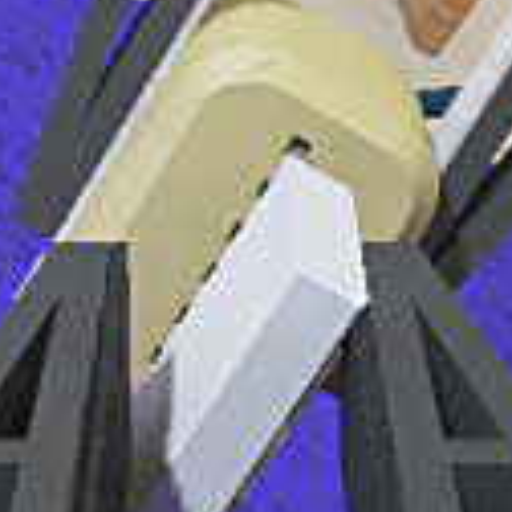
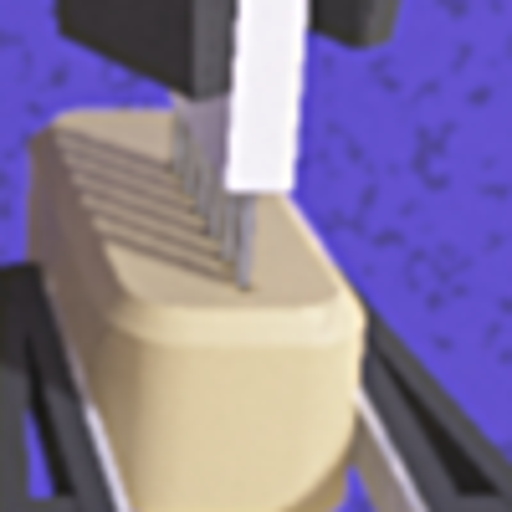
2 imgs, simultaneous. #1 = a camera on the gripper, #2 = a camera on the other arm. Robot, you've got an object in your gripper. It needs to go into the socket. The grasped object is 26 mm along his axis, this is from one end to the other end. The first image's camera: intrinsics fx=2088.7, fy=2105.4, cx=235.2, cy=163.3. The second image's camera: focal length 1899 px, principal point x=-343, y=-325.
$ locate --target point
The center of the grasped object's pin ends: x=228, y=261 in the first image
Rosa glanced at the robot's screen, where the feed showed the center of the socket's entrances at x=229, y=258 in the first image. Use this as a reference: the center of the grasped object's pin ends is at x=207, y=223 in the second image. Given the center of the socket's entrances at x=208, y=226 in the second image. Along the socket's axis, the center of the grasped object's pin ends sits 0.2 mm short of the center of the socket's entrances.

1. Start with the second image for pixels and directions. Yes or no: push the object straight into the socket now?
Yes. It's lined up and straight, so guide it straight in.
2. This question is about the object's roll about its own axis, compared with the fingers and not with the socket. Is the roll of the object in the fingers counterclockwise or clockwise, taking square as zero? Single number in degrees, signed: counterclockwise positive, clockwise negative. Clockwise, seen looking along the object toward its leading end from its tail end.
-31
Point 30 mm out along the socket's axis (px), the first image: x=228, y=474
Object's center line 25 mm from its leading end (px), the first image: x=226, y=434
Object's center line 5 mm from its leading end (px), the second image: x=211, y=164
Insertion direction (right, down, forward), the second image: [0.00, 0.98, 0.21]
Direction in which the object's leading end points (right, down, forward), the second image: [0.00, 0.98, 0.21]
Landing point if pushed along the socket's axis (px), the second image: x=207, y=225
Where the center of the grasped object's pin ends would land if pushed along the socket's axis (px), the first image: x=228, y=260
